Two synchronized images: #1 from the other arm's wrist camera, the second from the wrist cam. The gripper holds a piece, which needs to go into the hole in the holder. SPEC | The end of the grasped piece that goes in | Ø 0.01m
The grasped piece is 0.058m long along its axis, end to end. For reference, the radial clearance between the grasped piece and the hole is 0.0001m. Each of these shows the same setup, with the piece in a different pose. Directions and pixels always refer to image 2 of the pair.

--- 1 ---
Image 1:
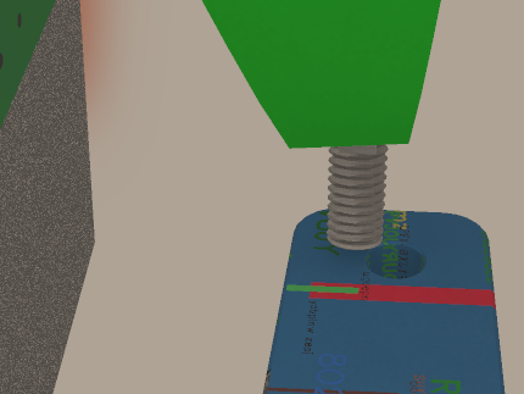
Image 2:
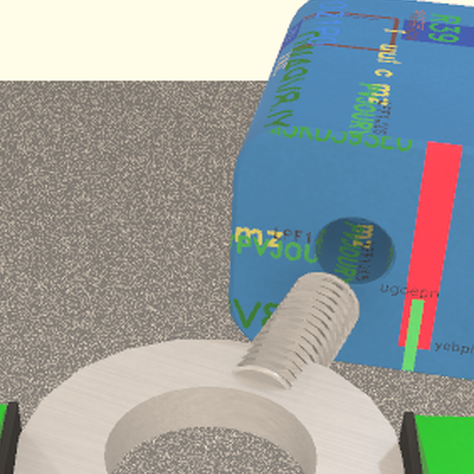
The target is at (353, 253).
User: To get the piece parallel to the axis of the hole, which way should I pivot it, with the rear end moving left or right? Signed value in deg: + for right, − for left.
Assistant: 13

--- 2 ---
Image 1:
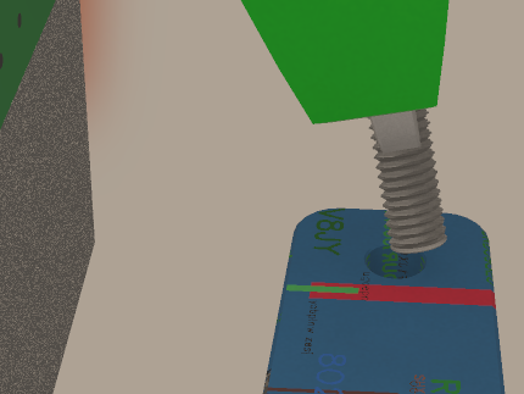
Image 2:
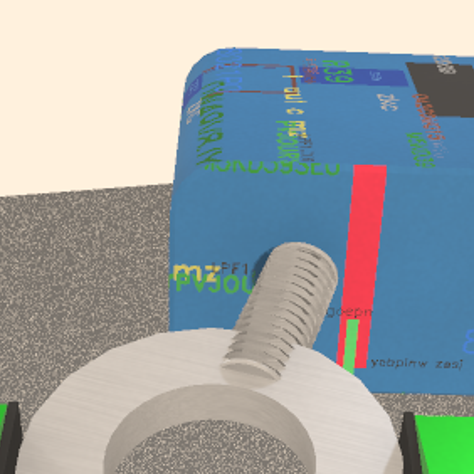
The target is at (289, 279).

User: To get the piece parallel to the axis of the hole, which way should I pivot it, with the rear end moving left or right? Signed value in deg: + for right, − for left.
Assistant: 20

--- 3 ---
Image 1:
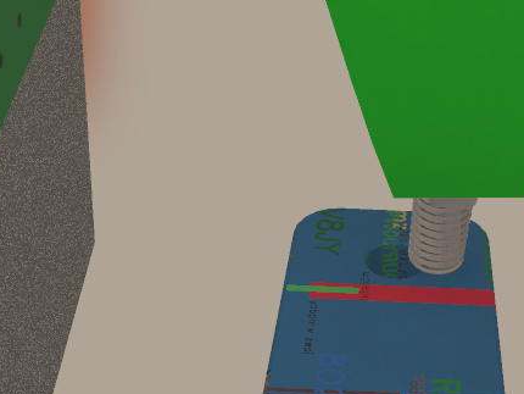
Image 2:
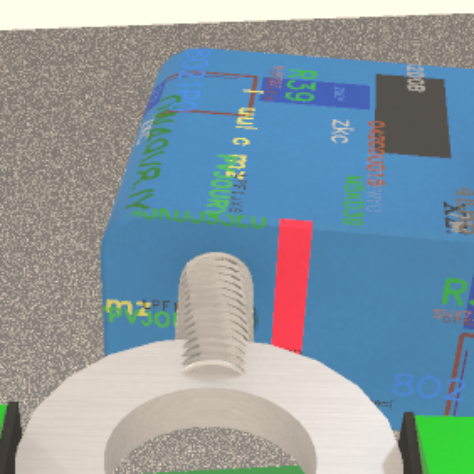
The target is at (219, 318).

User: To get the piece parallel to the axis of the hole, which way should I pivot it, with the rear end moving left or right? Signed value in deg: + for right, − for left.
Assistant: -5

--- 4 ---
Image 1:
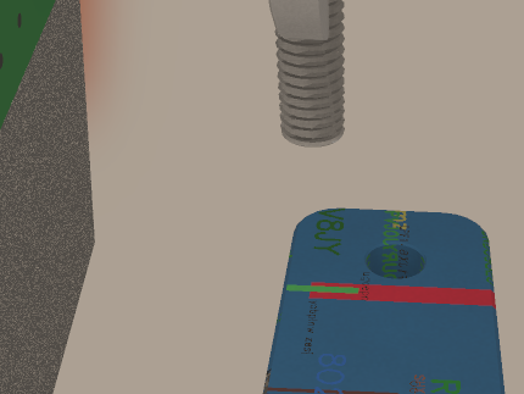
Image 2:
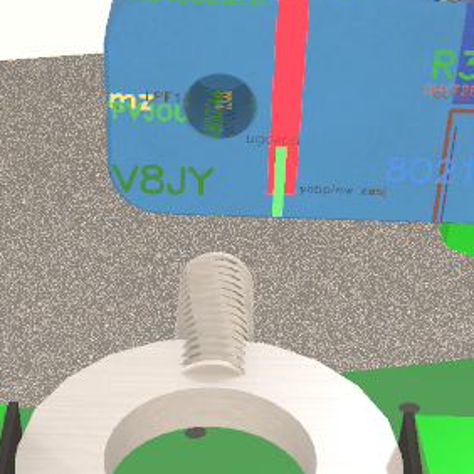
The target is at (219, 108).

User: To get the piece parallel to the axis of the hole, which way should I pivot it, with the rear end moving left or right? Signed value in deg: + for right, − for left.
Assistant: 0

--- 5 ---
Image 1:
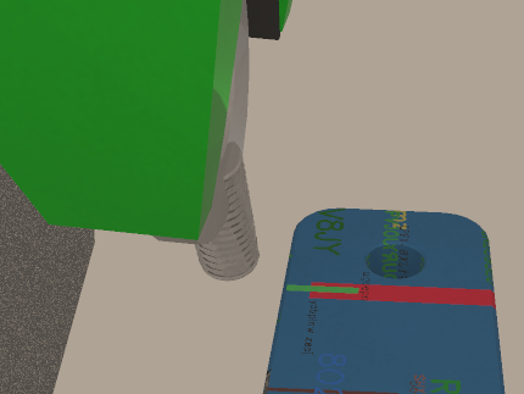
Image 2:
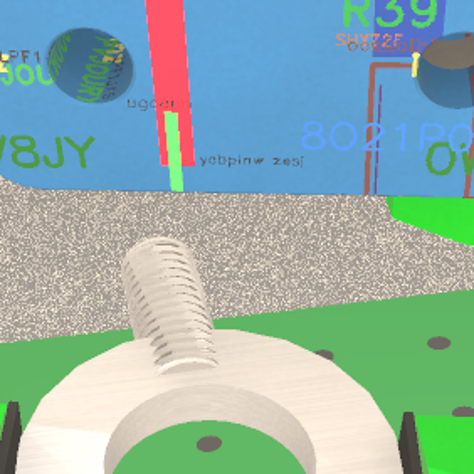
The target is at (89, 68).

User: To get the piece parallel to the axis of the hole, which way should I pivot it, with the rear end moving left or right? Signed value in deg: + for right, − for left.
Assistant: -16

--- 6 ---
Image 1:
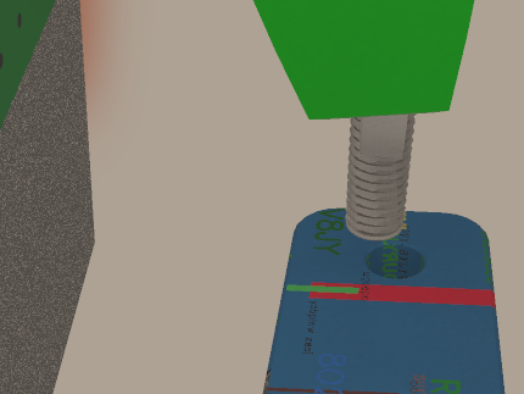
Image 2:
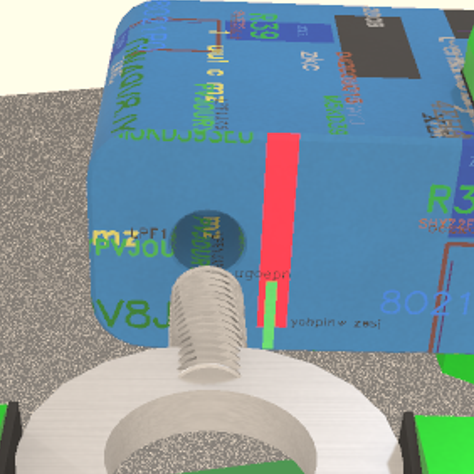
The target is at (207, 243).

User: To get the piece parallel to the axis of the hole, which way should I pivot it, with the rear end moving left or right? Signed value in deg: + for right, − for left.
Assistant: -1
